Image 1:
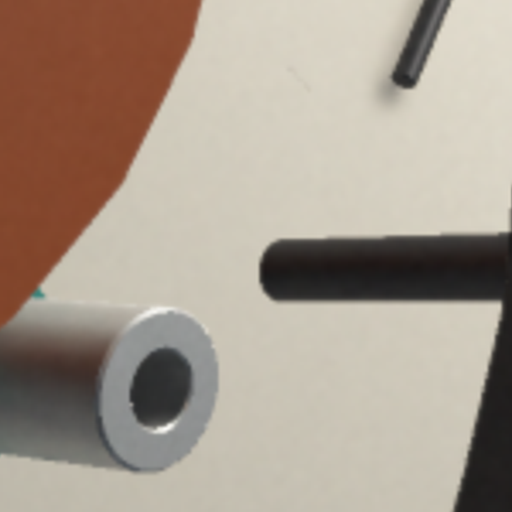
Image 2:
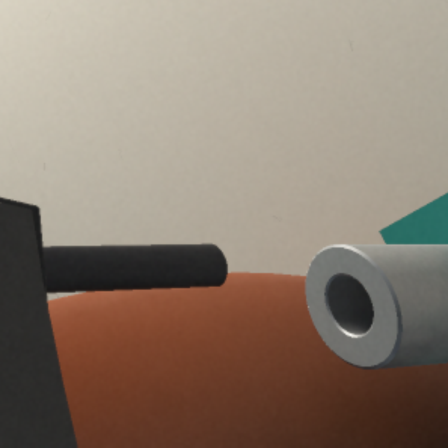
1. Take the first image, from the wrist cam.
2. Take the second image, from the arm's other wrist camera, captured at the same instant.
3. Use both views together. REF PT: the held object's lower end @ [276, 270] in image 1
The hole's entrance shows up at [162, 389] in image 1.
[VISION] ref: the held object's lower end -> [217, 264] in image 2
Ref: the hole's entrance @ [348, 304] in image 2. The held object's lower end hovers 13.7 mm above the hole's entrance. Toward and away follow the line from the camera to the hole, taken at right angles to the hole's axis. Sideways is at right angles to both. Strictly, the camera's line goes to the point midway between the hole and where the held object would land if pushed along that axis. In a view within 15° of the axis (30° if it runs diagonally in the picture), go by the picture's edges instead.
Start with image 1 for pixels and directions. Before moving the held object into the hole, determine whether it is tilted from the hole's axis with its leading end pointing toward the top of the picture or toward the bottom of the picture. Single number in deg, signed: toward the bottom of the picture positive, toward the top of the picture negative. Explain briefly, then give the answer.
Leading end at [276, 270]
20 mm back along its center line: [442, 267]
If it were straight, that would be at [447, 278]
The difference has a component of 10.2 px toward the top of the picture
At about 11.45 px/mm, that's 10.2 / 11.45 = 0.9 mm
Its back end leans asin(0.9 / 20) = 3° that way, so its leading end points toward the bottom of the picture
So: 3

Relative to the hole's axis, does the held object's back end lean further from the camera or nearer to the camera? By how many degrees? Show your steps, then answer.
If it were straight, the held object would be seen about 47° from end-on
It's seen about 45° from end-on
Its back end leans 47 - 45 = 2° nearer to the camera, so its leading end points further from the camera
So: Nearer, 2°
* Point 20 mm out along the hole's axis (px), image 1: [319, 405]
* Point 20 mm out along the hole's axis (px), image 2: [243, 308]
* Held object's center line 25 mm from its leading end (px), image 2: [73, 268]
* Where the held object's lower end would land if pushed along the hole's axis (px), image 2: [283, 264]
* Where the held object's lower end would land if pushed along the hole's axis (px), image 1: [172, 265]

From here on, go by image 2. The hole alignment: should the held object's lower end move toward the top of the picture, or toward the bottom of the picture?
Down
